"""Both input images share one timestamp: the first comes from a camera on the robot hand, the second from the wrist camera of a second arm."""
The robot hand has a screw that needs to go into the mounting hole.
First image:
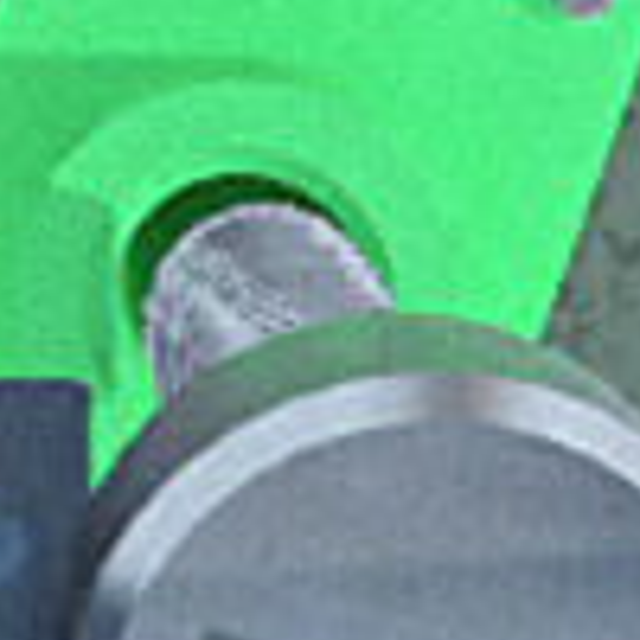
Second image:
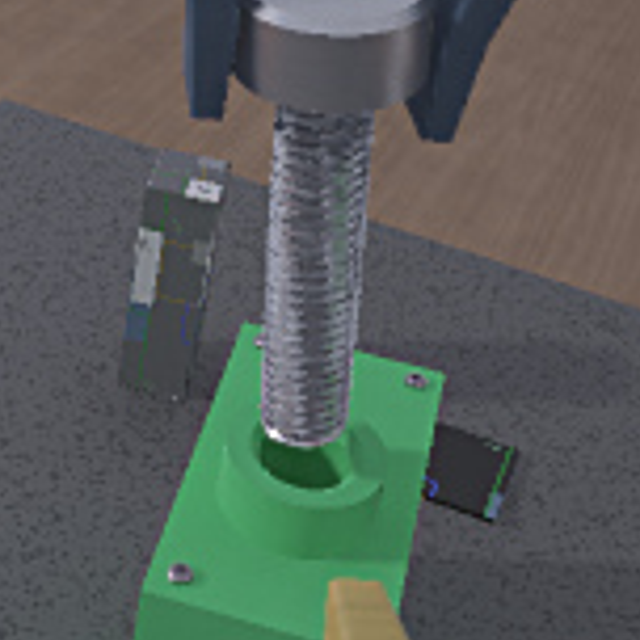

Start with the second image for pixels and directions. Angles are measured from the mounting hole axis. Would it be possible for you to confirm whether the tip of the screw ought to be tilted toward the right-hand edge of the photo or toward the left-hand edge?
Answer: It ought to be tilted toward the left-hand edge.
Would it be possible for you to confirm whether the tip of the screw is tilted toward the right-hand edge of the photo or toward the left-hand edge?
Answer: It is tilted toward the right-hand edge.
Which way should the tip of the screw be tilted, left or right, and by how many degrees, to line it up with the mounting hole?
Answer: Left, 6 degrees
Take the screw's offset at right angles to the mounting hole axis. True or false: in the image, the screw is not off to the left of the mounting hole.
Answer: False
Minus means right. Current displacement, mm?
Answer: 1.8 mm
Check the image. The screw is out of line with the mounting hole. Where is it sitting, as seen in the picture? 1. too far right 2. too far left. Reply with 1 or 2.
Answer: 2
